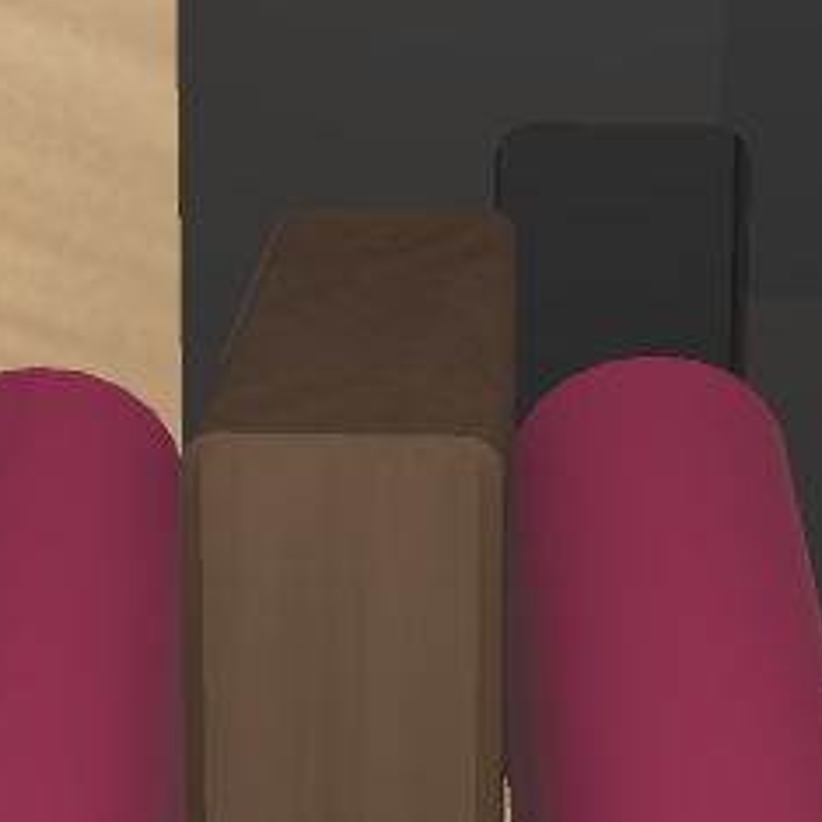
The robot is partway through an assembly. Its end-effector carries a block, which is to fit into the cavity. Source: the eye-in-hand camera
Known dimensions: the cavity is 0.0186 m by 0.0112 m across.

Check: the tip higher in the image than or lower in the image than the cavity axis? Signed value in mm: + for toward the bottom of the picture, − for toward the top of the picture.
1.3
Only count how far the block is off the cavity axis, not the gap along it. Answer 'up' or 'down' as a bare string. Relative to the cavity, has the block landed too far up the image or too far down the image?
down
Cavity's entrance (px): [620, 328]
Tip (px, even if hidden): [396, 406]
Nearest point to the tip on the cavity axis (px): [624, 381]
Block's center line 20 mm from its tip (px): [367, 562]
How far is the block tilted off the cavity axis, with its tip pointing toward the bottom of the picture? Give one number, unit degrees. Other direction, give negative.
-1
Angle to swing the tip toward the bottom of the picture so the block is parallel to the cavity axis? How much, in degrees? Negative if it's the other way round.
1
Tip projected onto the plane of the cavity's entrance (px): [407, 351]
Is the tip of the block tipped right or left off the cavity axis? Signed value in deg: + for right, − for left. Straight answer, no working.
0
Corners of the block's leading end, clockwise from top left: [294, 221], [498, 223], [496, 587], [297, 583]
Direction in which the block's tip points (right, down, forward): [0.07, -0.19, 0.98]
